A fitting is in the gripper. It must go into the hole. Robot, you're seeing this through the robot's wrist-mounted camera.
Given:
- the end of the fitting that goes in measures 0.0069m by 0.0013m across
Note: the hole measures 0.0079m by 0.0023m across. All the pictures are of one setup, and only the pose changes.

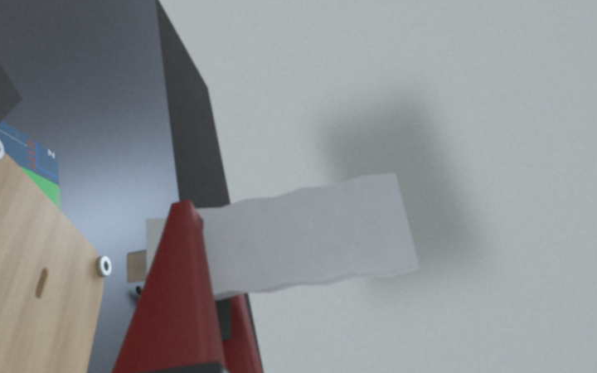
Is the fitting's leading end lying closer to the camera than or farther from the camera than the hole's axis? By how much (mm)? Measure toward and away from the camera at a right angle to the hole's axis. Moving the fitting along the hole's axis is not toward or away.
4 mm closer
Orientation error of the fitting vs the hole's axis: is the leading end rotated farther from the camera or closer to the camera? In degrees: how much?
3 degrees farther
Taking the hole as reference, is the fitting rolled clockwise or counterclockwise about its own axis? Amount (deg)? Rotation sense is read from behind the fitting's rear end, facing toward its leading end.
26 degrees counterclockwise
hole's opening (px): (42, 283)

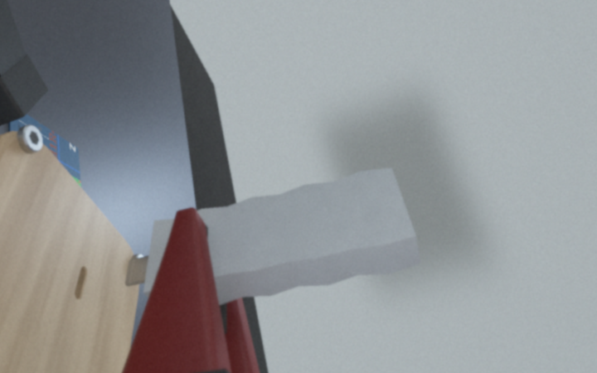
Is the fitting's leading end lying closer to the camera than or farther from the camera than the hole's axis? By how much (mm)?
0 mm
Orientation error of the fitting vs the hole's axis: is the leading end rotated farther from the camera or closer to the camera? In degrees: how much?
0 degrees
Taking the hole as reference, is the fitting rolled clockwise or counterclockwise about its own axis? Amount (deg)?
0 degrees
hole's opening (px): (81, 282)

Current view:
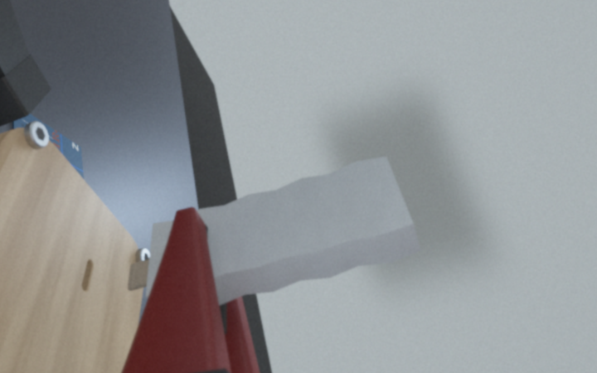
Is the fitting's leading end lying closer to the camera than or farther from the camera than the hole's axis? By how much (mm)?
2 mm closer
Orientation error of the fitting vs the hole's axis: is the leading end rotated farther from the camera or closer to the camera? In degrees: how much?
1 degree farther
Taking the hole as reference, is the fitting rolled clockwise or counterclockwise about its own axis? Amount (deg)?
1 degree counterclockwise
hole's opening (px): (87, 275)

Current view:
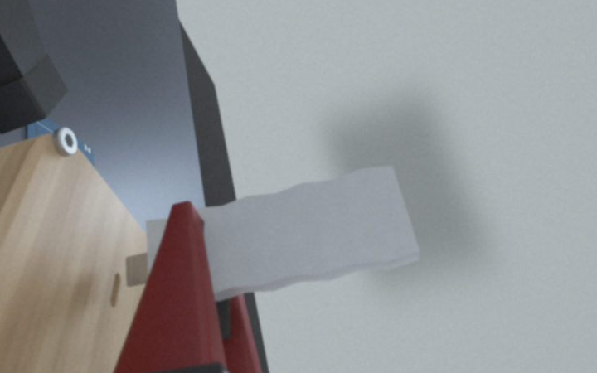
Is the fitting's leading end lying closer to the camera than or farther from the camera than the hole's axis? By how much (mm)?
0 mm
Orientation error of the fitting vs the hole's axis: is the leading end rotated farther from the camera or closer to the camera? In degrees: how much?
0 degrees
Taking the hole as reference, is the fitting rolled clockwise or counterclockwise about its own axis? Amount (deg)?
22 degrees counterclockwise
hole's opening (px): (115, 290)

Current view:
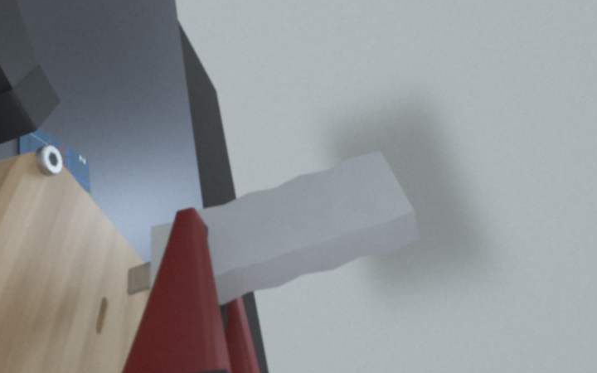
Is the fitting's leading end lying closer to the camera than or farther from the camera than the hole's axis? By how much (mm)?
4 mm farther
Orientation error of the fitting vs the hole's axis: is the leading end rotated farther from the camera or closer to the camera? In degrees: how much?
4 degrees closer
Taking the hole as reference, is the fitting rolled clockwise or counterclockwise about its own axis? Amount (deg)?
1 degree counterclockwise
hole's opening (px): (102, 315)
